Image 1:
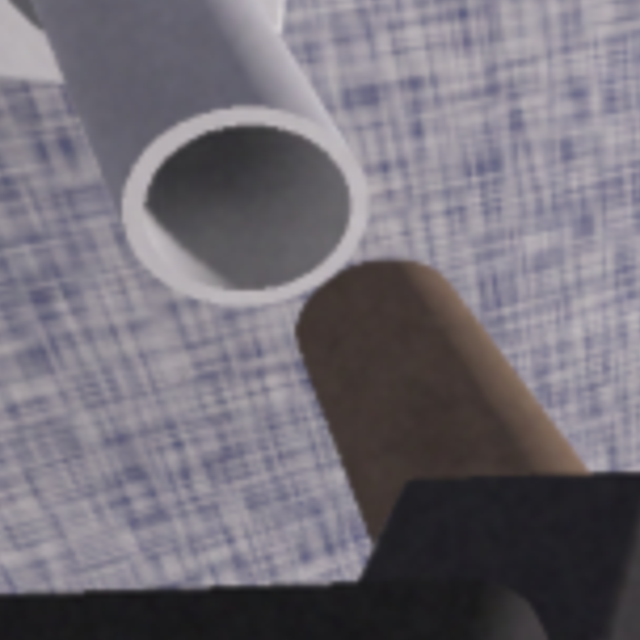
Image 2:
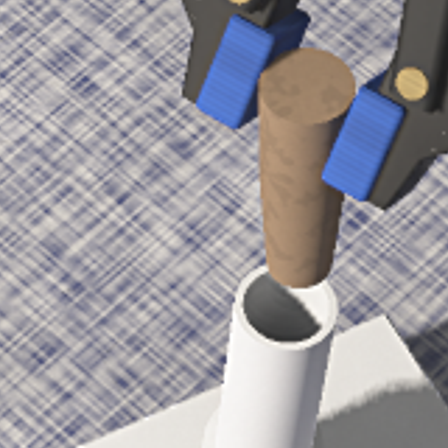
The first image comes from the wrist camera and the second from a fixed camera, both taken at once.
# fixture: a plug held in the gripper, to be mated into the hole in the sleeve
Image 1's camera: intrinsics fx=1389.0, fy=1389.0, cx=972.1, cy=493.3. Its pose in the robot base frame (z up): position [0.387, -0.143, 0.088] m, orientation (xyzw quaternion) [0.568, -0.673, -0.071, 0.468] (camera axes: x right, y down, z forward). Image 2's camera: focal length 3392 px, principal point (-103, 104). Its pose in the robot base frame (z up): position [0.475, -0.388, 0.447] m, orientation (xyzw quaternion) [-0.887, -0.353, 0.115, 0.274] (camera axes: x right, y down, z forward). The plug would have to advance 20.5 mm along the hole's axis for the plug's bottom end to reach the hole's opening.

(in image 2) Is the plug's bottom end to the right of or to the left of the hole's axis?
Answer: Right

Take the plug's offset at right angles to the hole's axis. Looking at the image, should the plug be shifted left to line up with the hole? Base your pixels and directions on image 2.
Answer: Yes

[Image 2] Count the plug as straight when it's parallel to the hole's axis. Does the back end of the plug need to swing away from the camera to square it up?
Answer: No

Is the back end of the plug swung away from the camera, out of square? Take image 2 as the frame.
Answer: Yes

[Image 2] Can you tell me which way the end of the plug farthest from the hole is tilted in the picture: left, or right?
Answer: Left

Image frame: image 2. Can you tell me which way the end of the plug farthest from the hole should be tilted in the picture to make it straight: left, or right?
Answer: Right

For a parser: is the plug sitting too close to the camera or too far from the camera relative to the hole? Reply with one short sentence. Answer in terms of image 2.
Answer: It is too close to the camera.

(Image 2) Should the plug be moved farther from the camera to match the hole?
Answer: Yes
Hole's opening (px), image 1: (251, 210)
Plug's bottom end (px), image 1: (379, 323)
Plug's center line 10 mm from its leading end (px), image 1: (436, 427)
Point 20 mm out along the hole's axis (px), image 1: (334, 373)
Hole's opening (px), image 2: (285, 305)
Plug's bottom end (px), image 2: (299, 261)
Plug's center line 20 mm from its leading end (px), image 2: (302, 183)
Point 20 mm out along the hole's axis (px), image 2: (297, 237)
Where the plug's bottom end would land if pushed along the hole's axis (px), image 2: (287, 331)
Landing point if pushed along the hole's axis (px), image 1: (288, 161)

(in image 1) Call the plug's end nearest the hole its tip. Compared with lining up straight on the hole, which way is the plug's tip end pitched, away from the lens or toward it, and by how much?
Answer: Toward the lens, 4°
